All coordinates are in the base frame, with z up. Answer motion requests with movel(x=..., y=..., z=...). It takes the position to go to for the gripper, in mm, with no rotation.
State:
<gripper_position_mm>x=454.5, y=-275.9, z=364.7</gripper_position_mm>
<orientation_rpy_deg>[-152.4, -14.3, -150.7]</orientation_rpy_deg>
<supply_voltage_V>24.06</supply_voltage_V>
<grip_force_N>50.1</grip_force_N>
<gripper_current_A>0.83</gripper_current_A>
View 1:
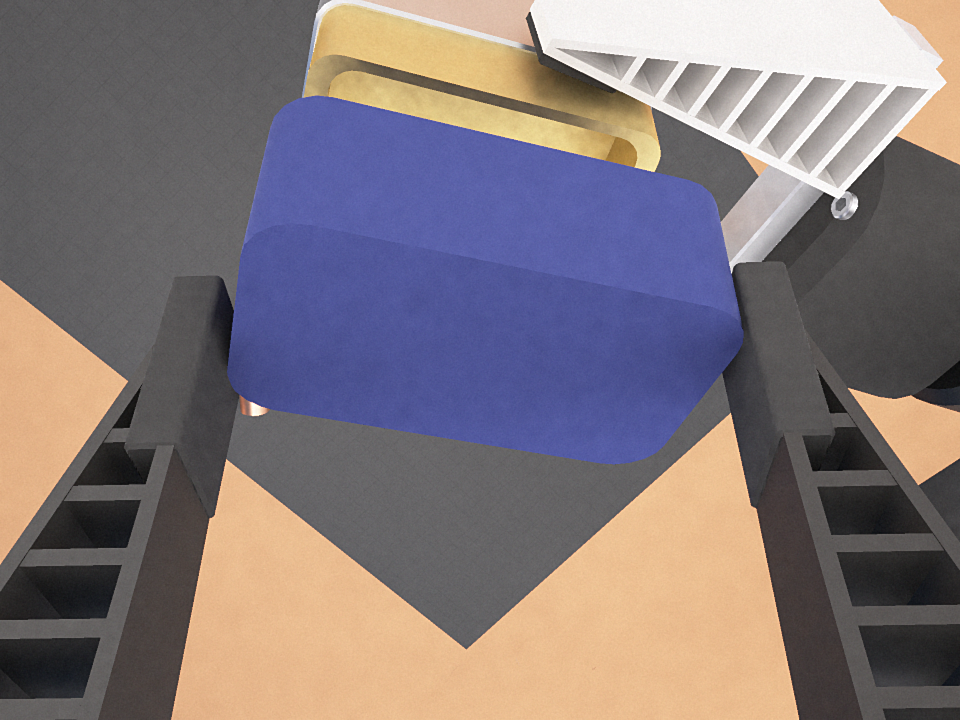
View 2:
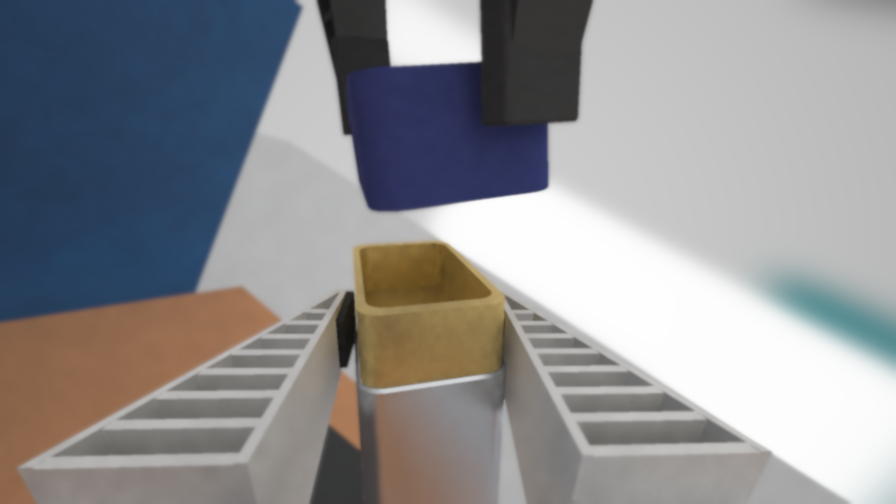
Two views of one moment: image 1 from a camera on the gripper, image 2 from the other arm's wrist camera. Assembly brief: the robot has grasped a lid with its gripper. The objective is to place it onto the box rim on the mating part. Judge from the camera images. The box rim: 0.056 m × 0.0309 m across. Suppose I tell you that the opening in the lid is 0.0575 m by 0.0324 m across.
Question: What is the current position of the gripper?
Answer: x=454.5, y=-275.9, z=364.7

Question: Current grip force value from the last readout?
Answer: 50.1 N
